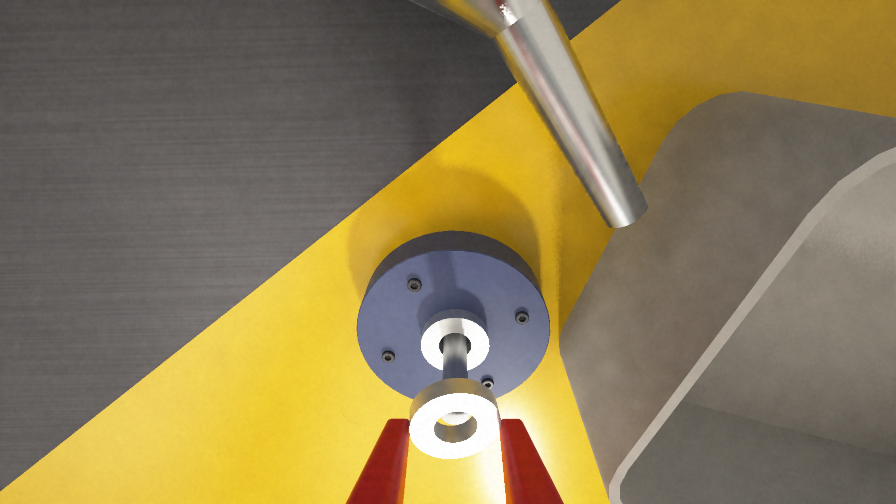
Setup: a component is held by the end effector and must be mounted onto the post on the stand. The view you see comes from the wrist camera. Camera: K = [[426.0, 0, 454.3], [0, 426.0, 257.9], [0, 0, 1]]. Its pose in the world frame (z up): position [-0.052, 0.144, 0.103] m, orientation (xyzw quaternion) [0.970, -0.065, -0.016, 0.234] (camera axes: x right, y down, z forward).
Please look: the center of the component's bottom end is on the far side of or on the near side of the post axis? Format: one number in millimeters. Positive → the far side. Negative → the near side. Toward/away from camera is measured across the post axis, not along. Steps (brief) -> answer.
Leading end at [453, 410], post at [455, 414]
Gap along the axis ≈ 3.3 mm
Pushed straight on, it lands at [453, 399]
Its miss has a component of 15.0 px to the near side
Scale that way ≈ 3.12 px/mm
Offset = 15.0 / 3.12 = 4.8 mm
Final answer: -4.8
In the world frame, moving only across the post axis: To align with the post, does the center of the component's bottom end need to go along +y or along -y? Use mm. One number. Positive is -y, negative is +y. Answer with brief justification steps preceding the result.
Move right ≈ 0.4 mm, along [0.99, -0.14, 0.00]
Move to the far side ≈ 4.8 mm, along [-0.14, -0.99, 0.00]
y: 0.4 × -0.14 + 4.8 × -0.99 = -4.8 mm
Final answer: 4.8
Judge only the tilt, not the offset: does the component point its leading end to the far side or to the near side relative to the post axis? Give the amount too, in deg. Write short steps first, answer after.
If it were straight, the component would be seen about 47° from end-on
It's seen about 47° from end-on
Its rear end leans 47 - 47 = 0°
Final answer: 0 degrees
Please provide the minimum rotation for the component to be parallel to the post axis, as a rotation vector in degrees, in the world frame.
[-1, -6, 0]
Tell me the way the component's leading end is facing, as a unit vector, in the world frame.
[-0.10, 0.02, -0.99]
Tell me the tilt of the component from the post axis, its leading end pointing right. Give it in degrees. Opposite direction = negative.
-6
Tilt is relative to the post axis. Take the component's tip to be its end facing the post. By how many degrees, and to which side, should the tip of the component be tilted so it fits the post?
6° to the right
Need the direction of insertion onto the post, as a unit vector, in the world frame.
[0.00, 0.00, -1.00]
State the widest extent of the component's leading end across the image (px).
88 px
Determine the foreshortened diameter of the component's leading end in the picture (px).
63 px
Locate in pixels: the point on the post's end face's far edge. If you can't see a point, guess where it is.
[455, 424]
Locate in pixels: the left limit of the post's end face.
[440, 414]
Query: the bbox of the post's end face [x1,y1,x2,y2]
[441, 404, 469, 424]
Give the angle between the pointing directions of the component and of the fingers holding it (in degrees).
6 degrees
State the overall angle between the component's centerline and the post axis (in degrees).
6 degrees
